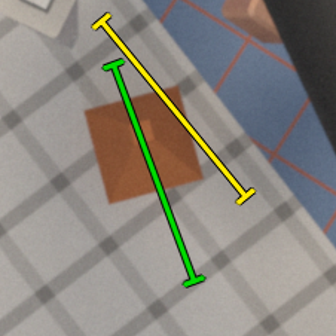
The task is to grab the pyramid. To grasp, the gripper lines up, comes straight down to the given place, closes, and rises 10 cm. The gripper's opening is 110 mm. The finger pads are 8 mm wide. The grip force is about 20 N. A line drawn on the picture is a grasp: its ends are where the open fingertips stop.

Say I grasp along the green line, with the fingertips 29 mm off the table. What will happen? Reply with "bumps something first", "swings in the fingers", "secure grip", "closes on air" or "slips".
secure grip
